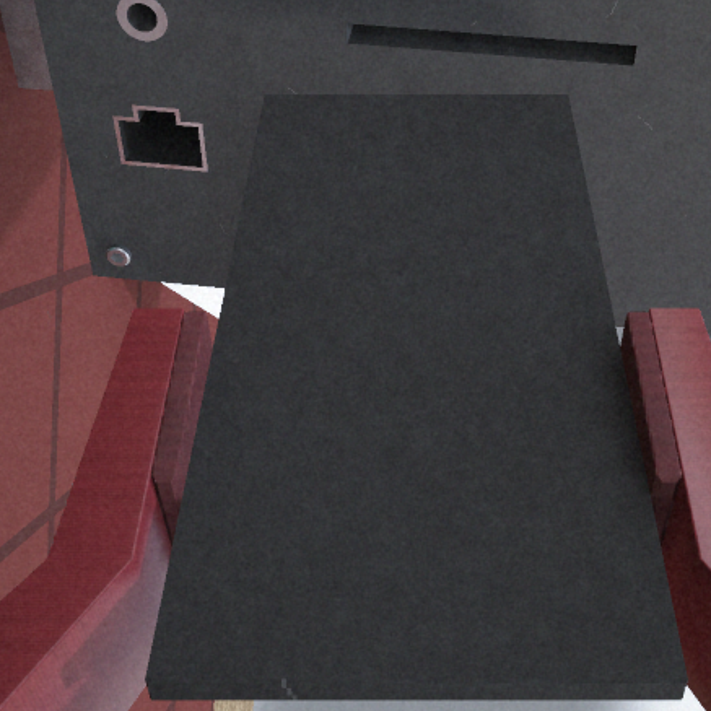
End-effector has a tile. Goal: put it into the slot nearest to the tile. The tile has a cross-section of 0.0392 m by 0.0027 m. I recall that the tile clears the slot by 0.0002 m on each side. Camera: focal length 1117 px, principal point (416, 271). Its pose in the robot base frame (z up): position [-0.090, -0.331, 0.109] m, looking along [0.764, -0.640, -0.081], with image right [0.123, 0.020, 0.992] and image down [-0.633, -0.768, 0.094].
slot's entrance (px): (489, 44)
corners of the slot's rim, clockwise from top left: (346, 23), (636, 45), (633, 65), (346, 43)
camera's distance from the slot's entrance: 15.6 cm
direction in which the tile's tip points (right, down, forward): [0.00, -0.64, 0.77]
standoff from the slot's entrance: 12.7 mm
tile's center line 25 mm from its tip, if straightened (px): (389, 217)
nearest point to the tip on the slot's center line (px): (482, 91)
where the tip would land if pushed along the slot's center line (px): (427, 55)

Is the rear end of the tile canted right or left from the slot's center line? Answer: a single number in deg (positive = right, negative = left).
7

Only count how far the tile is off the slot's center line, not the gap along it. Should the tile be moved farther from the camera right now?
No

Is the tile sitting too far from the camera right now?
Yes

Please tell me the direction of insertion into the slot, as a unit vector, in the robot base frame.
[1.00, 0.00, 0.00]

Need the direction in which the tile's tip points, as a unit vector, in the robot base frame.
[0.99, -0.01, -0.12]

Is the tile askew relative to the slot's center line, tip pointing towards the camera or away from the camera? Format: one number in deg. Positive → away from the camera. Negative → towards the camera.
1

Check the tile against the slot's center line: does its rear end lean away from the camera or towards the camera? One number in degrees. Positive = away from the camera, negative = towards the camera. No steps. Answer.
-1

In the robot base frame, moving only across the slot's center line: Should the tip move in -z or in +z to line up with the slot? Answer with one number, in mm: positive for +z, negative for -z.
8.4
